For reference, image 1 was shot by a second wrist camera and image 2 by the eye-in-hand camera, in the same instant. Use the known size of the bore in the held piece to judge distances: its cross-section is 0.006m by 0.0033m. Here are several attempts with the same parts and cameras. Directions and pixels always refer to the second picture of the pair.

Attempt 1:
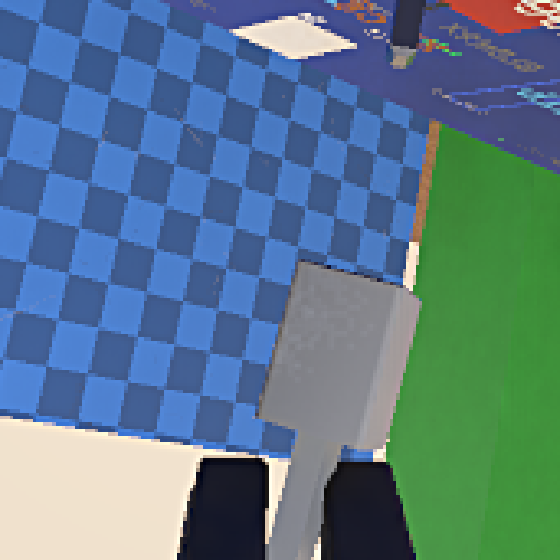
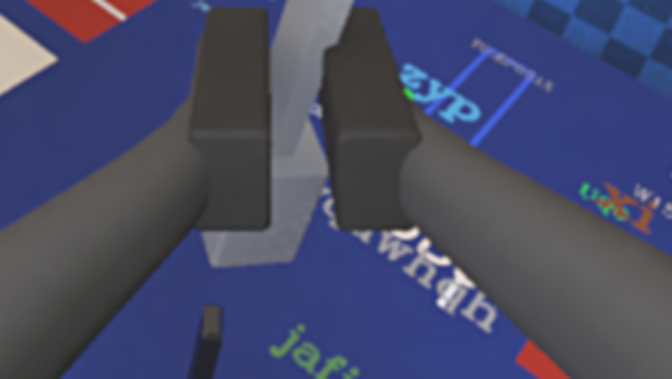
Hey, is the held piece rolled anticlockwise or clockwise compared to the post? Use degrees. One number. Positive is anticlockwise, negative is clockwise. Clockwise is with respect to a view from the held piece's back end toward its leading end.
16

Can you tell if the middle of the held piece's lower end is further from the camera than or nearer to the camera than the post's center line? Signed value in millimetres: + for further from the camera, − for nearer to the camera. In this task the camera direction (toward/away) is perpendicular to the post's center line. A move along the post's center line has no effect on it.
-1

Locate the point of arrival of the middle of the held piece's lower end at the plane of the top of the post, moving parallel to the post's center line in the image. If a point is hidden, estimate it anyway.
(213, 327)

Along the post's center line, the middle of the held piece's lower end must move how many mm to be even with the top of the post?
24 mm

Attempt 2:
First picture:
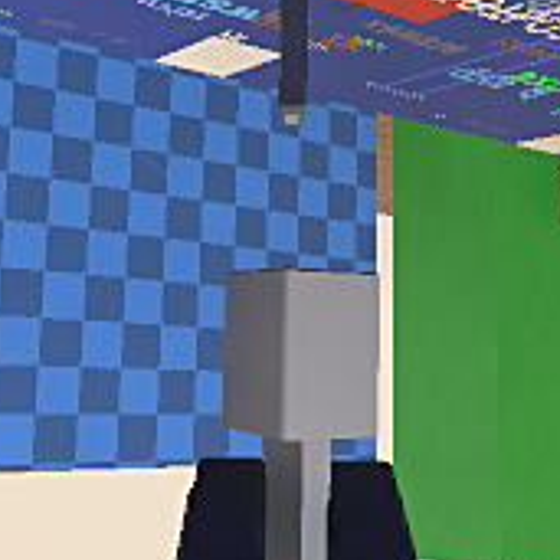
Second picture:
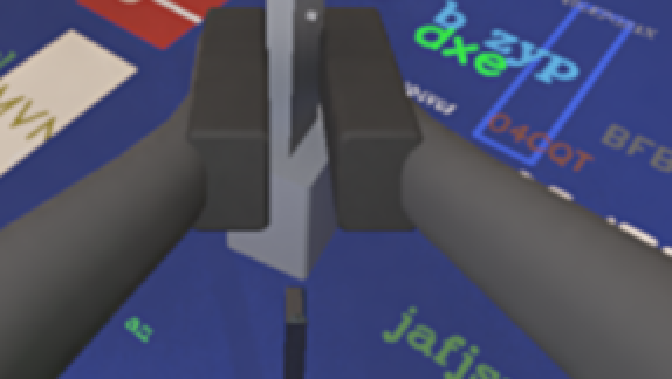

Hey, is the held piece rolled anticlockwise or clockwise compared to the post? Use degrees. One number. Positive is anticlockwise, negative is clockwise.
-28

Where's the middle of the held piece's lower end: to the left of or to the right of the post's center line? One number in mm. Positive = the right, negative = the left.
-1

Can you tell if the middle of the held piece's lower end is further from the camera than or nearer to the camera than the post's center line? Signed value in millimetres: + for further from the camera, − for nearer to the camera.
0

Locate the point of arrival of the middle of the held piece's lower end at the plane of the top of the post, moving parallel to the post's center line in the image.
(287, 301)

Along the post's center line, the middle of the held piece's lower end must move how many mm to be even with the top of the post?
16 mm

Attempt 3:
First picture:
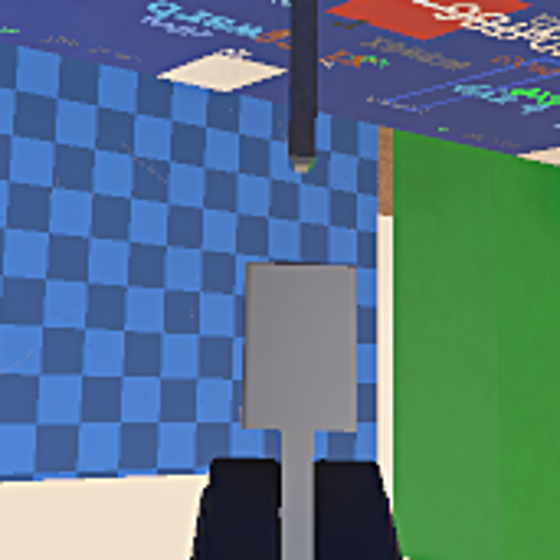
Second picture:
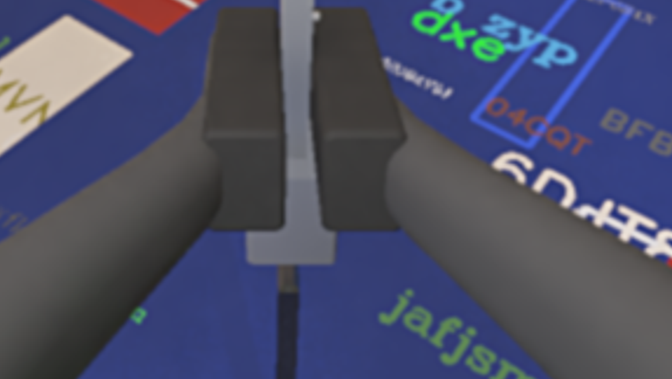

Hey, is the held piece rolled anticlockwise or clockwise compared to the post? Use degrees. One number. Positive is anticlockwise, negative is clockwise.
0

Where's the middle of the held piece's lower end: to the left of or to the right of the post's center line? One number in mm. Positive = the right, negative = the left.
0

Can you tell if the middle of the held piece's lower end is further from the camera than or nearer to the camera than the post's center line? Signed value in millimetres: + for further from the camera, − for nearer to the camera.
0

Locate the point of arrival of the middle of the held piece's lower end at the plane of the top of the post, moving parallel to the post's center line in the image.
(288, 270)

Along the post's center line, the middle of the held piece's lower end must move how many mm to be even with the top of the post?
11 mm

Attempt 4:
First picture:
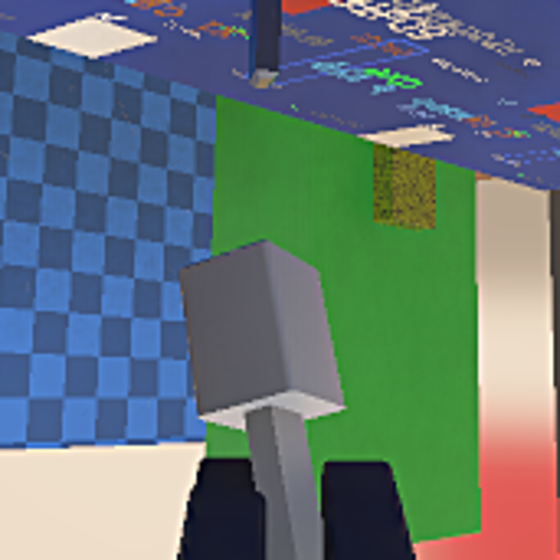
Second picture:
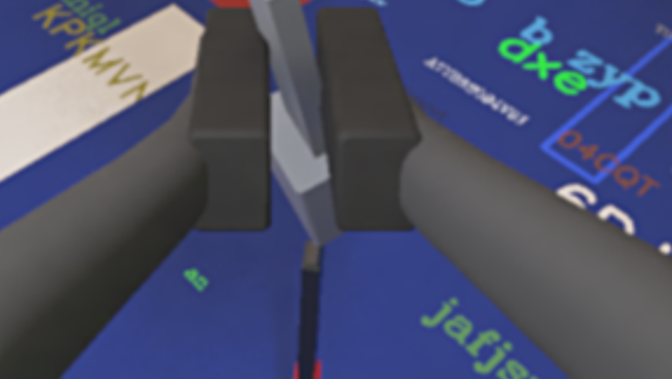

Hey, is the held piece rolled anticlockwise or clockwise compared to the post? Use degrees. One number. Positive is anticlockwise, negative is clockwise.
35

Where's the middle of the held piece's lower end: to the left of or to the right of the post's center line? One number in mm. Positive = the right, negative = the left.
2

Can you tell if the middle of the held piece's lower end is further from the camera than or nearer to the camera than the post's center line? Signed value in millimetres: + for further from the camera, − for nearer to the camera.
-7

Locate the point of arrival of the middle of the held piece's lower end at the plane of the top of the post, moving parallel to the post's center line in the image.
(322, 289)

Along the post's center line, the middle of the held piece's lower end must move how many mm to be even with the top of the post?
23 mm

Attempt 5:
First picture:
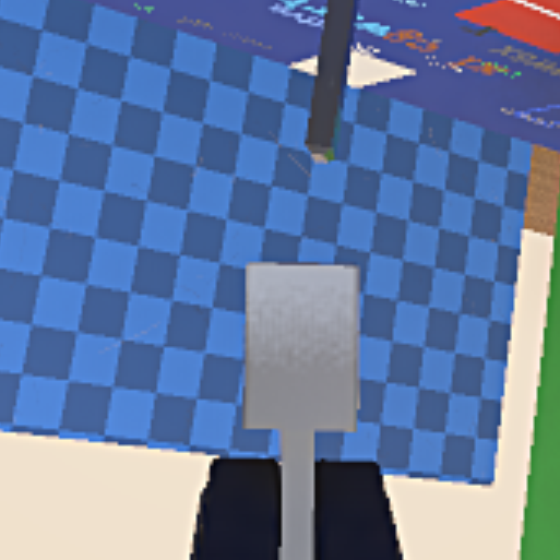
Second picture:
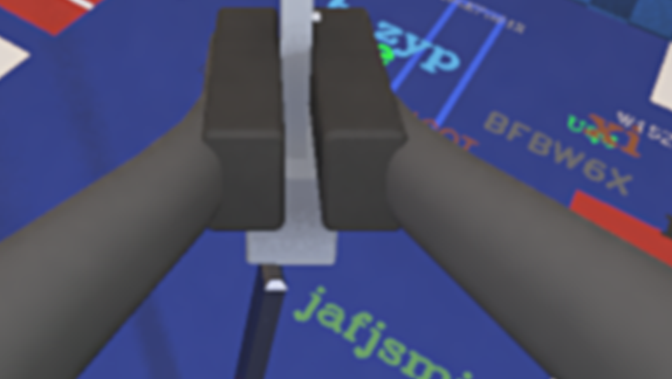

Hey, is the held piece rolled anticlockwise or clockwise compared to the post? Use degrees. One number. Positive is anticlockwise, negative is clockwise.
-9

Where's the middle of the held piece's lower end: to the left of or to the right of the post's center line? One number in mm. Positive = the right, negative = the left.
1

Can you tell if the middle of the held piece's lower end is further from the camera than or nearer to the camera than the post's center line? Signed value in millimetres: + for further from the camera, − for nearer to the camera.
-2

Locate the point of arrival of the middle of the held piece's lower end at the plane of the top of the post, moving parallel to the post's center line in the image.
(276, 278)

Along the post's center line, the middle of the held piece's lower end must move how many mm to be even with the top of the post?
12 mm
